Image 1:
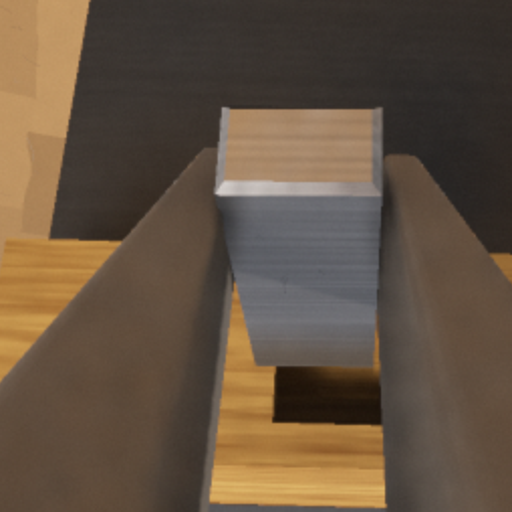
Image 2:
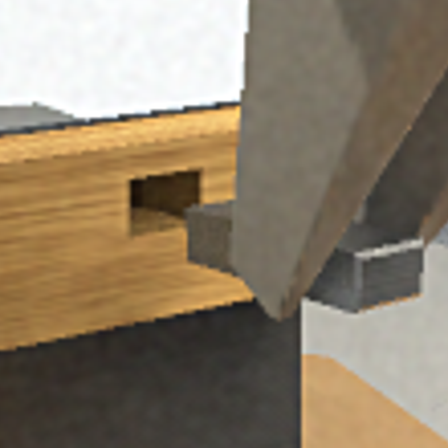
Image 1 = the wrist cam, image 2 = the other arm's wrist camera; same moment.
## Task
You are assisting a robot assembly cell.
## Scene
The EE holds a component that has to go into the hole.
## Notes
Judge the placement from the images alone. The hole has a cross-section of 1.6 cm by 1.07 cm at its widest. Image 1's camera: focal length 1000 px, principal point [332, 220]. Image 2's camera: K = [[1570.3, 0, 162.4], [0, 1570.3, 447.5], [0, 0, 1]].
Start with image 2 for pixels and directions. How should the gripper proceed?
Tilt the component's tail end 3° towards the camera, pivoting on its tip. Shift the component 2 mm up in the image and 3 mm towards the camera. Then guide it straight in.
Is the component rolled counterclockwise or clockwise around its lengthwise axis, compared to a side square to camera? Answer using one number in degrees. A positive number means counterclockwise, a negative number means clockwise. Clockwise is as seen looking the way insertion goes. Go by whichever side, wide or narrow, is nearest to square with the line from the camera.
21
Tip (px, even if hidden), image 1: [315, 333]
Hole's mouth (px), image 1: [332, 386]
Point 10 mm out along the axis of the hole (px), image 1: [335, 360]
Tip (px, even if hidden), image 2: [216, 227]
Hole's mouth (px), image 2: [165, 202]
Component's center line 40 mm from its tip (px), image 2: [374, 272]
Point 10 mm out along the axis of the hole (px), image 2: [196, 212]
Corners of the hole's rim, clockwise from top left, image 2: [127, 179], [201, 167], [202, 225], [129, 238]
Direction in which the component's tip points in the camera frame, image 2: [-0.59, -0.28, 0.75]
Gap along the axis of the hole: 12 mm
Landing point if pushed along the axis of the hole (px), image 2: [178, 215]
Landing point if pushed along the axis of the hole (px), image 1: [313, 367]
